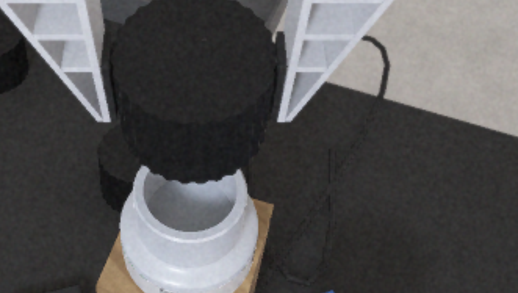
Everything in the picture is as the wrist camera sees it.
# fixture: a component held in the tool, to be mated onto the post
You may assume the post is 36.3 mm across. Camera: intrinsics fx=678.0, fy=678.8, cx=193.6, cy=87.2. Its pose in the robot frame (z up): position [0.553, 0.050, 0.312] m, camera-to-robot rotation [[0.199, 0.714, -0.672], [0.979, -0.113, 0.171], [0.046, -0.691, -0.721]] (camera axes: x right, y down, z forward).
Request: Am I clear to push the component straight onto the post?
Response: No. Tilt the component's rear end 4° further from the camera, pivoting on its leading end. Move the component 0.6 mm to the left and 7.0 mm nearer to the camera. Then slide it straight on.

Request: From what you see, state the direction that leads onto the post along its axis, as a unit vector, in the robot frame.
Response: [-0.08, 0.05, -1.00]

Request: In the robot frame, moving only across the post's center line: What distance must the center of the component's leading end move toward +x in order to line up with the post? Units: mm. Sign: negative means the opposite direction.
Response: +6.6

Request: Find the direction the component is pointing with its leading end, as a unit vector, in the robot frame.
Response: [-0.14, 0.08, -0.99]

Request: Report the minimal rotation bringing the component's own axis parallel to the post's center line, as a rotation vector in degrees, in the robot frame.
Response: [-2, -4, 0]

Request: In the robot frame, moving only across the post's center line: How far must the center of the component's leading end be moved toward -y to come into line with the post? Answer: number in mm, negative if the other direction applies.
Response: +2.1
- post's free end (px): (190, 189)
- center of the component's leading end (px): (194, 118)
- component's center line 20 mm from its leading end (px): (194, 78)
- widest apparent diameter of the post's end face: 110 px
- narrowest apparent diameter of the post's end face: 96 px
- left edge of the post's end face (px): (135, 187)
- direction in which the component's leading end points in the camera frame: [0.00, 0.57, 0.82]
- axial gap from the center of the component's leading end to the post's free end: 28.1 mm
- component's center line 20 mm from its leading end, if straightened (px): (195, 74)
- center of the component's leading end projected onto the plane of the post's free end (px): (192, 170)
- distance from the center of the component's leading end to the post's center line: 7.0 mm
